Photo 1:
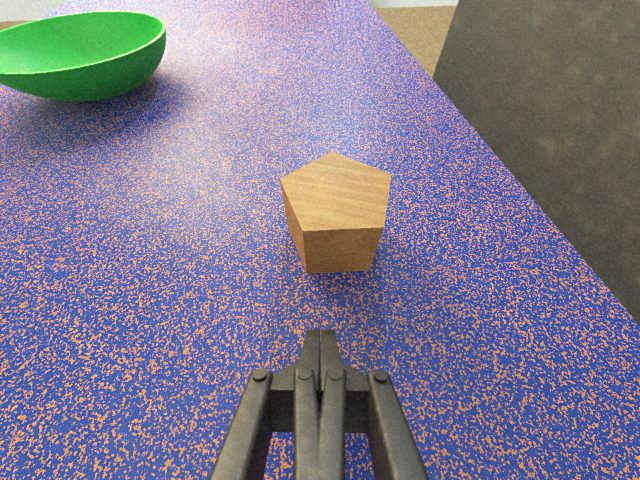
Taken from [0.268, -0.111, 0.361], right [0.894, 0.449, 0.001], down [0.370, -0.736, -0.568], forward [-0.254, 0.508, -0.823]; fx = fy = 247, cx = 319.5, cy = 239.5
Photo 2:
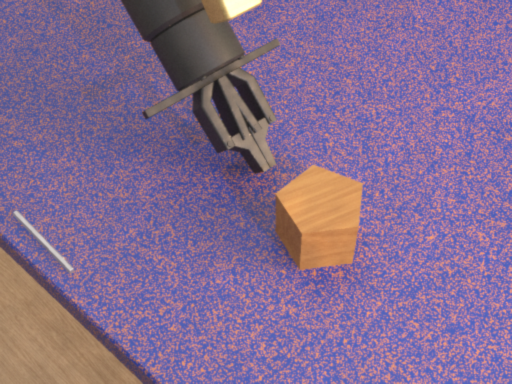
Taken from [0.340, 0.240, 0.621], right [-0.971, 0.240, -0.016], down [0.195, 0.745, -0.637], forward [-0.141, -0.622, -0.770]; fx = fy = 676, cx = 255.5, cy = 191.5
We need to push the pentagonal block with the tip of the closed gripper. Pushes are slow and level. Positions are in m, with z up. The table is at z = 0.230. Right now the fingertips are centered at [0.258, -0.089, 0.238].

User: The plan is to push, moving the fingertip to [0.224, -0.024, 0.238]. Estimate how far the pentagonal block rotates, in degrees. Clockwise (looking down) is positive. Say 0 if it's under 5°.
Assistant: 25

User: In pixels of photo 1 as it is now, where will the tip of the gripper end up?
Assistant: [318, 222]

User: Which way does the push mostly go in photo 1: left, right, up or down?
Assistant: up

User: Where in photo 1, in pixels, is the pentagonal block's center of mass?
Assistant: [335, 216]

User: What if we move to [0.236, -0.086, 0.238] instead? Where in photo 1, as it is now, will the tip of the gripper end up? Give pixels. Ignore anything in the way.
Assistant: [283, 319]

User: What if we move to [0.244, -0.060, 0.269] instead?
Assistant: [322, 254]
